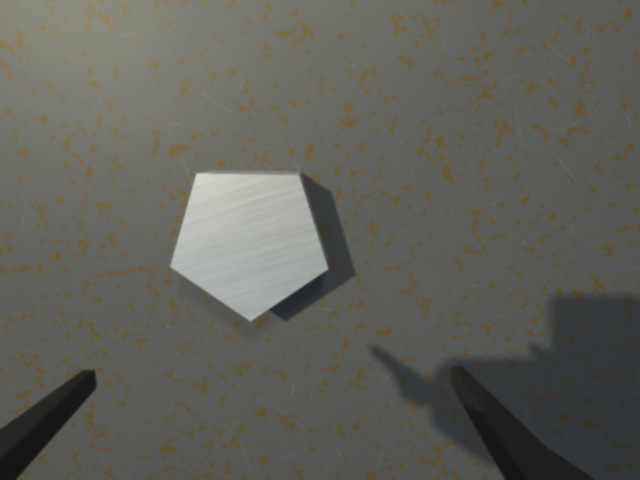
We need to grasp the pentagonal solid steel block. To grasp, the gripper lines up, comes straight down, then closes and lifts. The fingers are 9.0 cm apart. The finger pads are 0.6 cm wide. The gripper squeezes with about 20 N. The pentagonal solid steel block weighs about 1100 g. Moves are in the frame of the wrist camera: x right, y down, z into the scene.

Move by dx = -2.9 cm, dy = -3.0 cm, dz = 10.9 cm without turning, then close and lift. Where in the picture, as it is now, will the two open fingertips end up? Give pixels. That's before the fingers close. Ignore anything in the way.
(153, 248) and (329, 248)

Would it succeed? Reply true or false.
false
